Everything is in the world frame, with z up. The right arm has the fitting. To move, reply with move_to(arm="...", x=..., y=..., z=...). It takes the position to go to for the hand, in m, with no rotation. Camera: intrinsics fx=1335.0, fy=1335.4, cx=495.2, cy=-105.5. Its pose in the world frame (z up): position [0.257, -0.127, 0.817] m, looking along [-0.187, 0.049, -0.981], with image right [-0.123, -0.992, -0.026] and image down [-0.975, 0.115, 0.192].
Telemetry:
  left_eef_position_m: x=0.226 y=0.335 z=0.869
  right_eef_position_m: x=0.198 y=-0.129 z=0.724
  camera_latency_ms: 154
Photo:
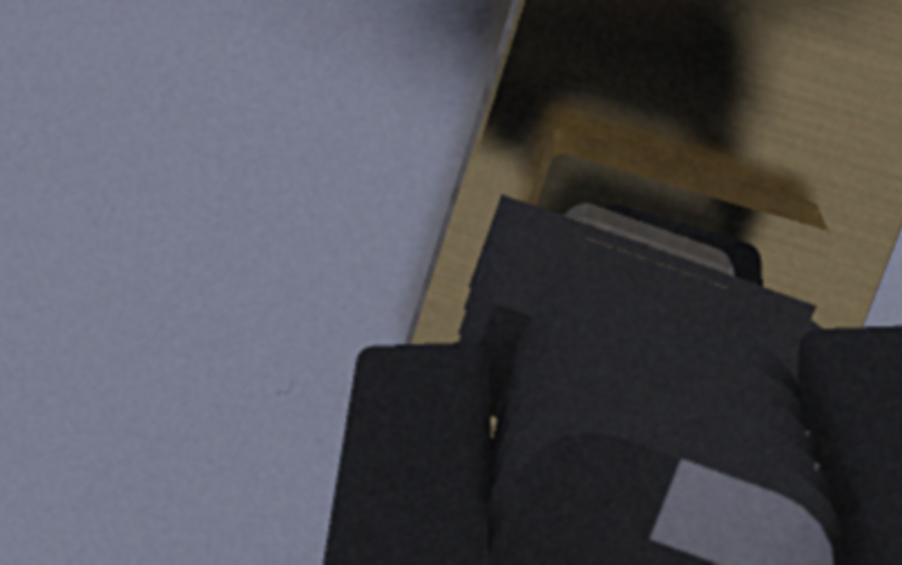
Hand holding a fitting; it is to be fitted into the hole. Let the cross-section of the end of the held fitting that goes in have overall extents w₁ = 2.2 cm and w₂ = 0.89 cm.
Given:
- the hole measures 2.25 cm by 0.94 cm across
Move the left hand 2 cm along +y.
move_to(arm="left", x=0.226, y=0.355, z=0.869)
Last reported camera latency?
154 ms
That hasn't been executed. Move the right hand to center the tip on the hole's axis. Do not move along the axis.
move_to(arm="right", x=0.195, y=-0.132, z=0.724)
